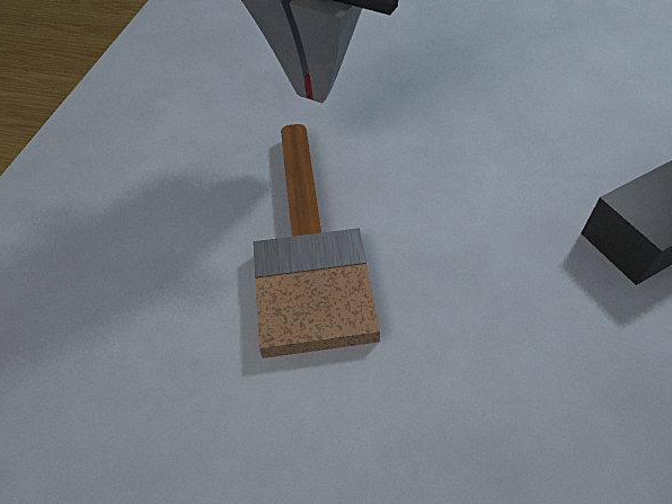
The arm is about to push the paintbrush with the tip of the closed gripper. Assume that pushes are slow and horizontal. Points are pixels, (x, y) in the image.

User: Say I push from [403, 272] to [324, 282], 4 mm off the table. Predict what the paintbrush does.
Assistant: It slides, and turns clockwise by about 20° (seen from above).
